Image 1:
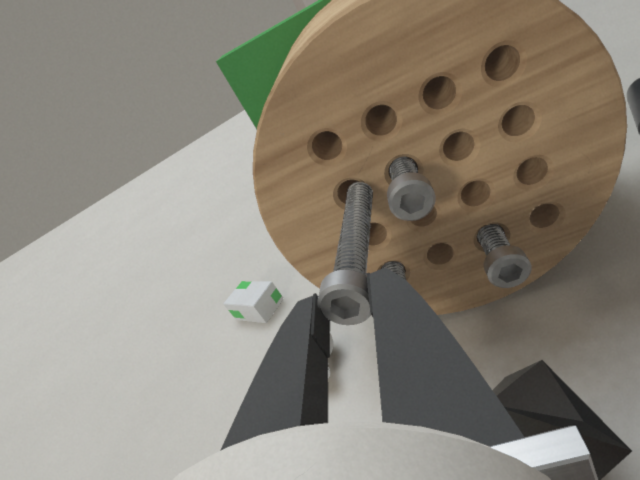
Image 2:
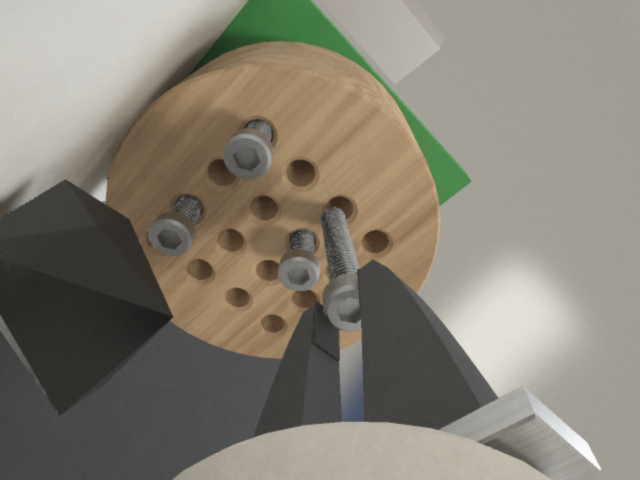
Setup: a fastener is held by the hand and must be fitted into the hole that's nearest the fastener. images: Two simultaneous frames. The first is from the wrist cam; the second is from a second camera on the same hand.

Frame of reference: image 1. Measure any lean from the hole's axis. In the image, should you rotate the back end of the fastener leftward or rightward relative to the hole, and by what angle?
Rightward, 6°
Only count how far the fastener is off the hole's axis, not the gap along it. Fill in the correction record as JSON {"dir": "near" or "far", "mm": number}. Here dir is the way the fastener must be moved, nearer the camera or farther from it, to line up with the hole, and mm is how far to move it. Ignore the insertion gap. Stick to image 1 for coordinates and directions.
{"dir": "far", "mm": 1.5}
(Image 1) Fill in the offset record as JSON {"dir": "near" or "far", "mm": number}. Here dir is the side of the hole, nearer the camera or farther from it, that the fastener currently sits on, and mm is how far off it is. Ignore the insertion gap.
{"dir": "near", "mm": 1.5}
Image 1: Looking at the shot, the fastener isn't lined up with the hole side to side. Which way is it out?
Right
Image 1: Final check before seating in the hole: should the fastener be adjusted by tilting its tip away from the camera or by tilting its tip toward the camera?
It should be adjusted by tilting its tip 2° away from the camera.
